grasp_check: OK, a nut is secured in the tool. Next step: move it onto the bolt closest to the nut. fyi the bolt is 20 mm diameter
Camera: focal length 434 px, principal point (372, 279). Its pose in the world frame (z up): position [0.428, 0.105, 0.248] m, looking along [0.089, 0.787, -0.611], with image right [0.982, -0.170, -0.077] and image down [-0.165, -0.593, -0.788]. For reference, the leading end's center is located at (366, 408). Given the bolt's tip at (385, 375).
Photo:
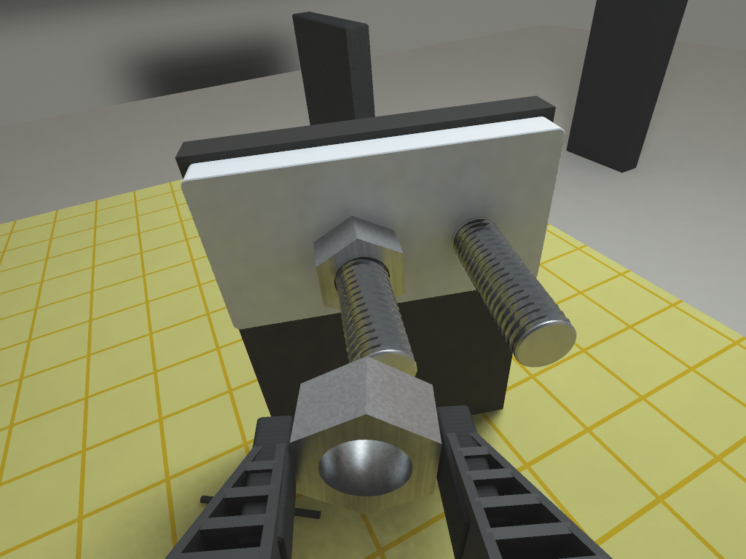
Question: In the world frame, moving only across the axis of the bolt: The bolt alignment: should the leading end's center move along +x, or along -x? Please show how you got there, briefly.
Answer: Move right ≈ 6.8 mm, along [1.00, -0.01, 0.06]
Move to the far side ≈ 6.1 mm, along [0.06, 0.00, -1.00]
x: 6.8 × 1.0 + 6.1 × 0.06 = 7.2 mm
So: +x
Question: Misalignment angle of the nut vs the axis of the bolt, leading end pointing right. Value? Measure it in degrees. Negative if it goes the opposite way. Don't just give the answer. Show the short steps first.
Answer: Leading end at (366, 408)
10 mm back along its center line: (365, 442)
If it were straight, that would be at (372, 443)
The difference has a component of 6.3 px left
At about 4.24 px/mm, that's 6.3 / 4.24 = 1.5 mm
Its rear end leans asin(1.5 / 10) = 9° that way, so its leading end points right
So: 9
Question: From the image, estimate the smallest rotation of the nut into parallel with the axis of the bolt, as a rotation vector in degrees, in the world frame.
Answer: [5, 0, 9]
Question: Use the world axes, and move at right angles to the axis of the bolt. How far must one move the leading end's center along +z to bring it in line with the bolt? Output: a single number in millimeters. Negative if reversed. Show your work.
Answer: Move right ≈ 6.8 mm, along [1.00, -0.01, 0.06]
Move to the far side ≈ 6.1 mm, along [0.06, 0.00, -1.00]
z: 6.8 × 0.06 + 6.1 × -1.0 = -5.7 mm
So: -5.7
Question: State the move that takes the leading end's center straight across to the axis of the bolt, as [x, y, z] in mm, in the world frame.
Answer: [7.2, -0.1, -5.7]
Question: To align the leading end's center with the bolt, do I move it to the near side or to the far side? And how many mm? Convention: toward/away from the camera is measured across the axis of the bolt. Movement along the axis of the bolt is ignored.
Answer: far side, 6.1 mm
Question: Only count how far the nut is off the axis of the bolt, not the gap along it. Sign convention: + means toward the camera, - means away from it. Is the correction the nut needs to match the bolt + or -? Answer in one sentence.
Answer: The correction is -.
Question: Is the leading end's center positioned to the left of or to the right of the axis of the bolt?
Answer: left
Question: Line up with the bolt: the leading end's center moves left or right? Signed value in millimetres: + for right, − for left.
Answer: 6.8
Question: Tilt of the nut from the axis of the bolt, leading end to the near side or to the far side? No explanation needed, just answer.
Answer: far side
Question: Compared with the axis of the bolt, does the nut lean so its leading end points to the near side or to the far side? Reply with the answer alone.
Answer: far side
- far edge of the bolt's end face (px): (388, 394)
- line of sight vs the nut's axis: 50 degrees
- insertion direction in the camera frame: [-0.16, -0.59, 0.79]
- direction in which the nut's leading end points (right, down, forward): [0.00, -0.55, 0.84]
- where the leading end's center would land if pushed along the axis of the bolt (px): (358, 367)
